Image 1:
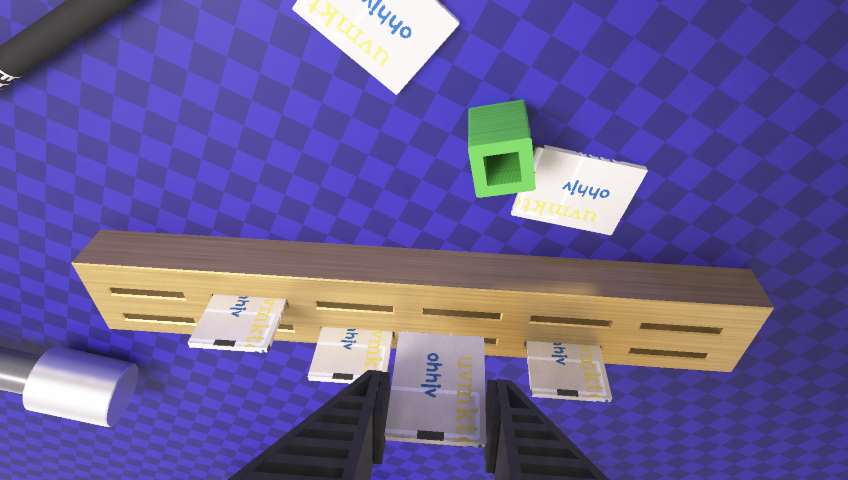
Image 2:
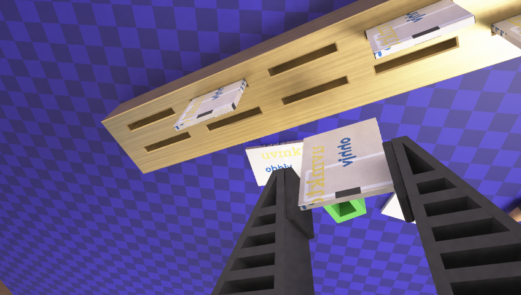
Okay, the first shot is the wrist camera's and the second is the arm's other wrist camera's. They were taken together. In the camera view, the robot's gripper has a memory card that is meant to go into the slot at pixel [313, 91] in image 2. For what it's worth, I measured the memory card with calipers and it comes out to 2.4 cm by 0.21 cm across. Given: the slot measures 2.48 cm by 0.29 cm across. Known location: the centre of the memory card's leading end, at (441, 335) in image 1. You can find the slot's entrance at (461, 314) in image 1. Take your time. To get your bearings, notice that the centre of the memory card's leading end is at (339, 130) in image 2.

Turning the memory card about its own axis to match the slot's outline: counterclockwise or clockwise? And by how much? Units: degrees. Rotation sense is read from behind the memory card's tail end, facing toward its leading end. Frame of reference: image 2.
0.0°
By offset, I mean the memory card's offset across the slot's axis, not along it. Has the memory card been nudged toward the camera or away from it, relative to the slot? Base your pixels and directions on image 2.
Away from it
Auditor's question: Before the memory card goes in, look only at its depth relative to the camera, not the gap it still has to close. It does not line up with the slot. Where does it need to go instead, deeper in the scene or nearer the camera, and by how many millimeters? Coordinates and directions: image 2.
Nearer the camera, 6.6 mm
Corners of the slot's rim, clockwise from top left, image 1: (422, 309), (501, 314), (499, 320), (422, 315)
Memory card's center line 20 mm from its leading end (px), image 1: (437, 397)
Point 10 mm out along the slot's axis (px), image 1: (460, 339)
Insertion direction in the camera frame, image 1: [0.07, -0.64, 0.76]
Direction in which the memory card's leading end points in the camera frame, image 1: [0.07, -0.64, 0.76]
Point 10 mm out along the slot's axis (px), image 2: (313, 104)
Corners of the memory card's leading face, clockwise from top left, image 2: (303, 138), (375, 116), (377, 122), (305, 142)
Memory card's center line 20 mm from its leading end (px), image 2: (342, 168)
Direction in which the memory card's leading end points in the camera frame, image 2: [0.16, -0.58, 0.80]
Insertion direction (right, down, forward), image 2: [0.16, -0.58, 0.80]
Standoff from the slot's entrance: 16.4 mm
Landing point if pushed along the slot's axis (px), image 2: (337, 106)
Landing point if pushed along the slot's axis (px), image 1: (443, 294)
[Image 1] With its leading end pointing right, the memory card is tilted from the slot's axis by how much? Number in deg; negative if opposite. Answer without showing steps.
0.0
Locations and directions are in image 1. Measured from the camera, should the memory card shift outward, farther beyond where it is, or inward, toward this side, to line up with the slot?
Outward
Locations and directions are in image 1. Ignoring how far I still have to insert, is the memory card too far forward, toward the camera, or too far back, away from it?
It's too far forward.
